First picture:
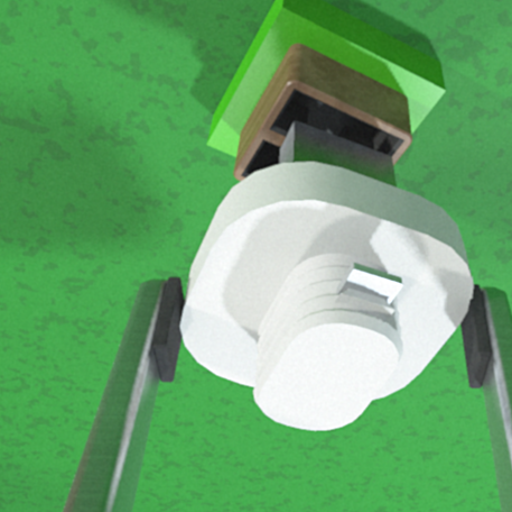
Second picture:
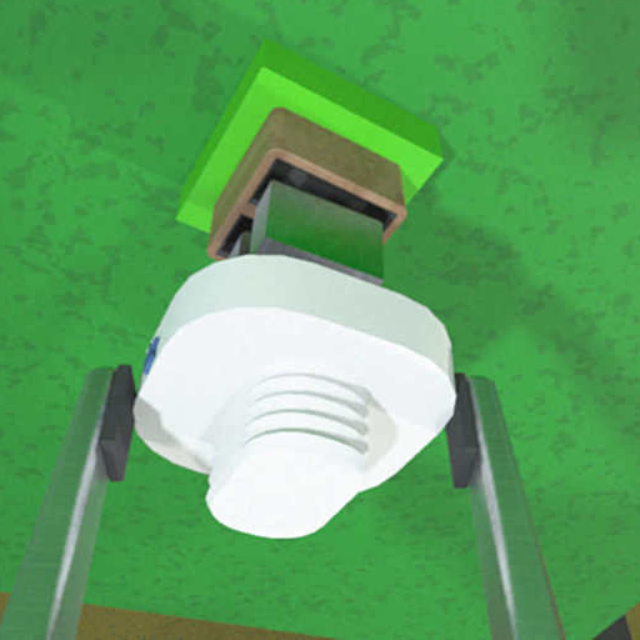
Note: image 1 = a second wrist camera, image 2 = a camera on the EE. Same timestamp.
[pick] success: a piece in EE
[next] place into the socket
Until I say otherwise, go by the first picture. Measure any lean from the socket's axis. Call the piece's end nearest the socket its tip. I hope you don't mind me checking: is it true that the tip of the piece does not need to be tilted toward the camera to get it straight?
No

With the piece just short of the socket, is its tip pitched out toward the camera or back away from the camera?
Back away from the camera

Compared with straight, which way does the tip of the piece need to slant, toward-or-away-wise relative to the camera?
Toward the camera

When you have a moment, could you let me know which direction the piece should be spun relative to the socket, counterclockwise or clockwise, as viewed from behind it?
Clockwise

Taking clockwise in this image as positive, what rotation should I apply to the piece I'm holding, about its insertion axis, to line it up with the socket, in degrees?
+4°

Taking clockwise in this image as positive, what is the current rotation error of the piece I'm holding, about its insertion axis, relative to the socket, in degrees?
-4°

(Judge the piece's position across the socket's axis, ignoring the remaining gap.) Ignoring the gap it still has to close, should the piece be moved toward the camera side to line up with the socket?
Yes

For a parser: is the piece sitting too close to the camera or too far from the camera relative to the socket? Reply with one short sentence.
It is too far from the camera.

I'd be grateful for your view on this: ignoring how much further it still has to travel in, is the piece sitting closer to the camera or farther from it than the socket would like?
farther

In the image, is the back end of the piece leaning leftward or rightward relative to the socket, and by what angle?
Rightward, 2°

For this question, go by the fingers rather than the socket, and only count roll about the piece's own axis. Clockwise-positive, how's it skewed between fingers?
+23°

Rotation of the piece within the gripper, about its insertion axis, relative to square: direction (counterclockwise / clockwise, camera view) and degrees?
clockwise, 23°
